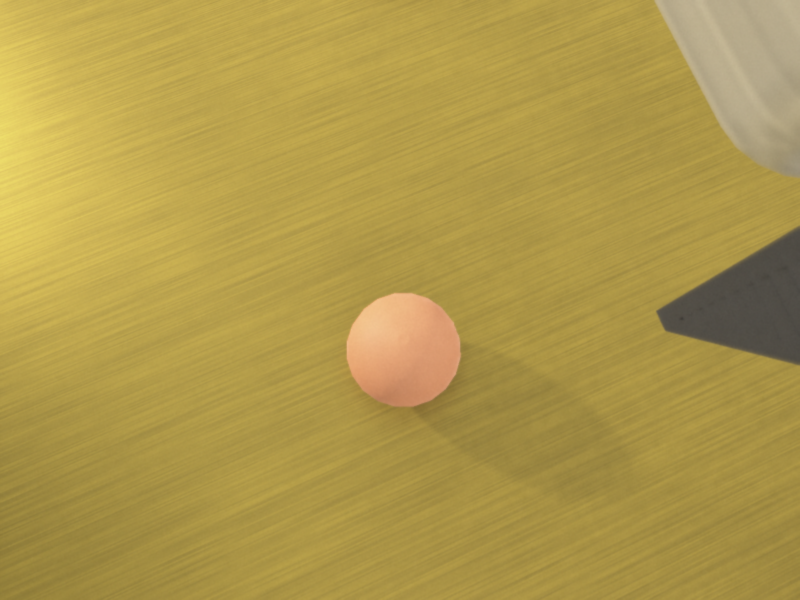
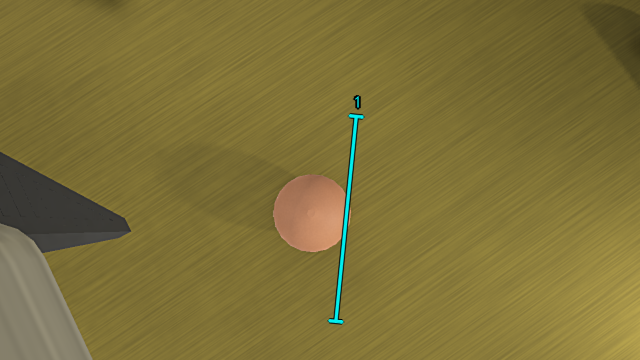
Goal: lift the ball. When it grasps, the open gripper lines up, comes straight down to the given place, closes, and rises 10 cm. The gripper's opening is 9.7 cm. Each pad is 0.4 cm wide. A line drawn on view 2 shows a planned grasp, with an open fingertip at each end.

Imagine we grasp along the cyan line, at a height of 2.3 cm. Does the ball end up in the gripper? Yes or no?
No
